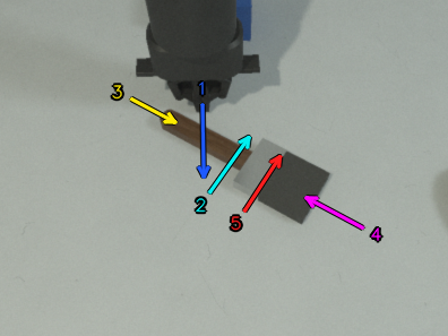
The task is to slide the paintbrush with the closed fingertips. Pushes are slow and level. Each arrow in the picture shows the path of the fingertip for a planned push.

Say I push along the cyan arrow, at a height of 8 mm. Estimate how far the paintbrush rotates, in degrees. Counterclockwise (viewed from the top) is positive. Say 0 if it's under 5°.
-30
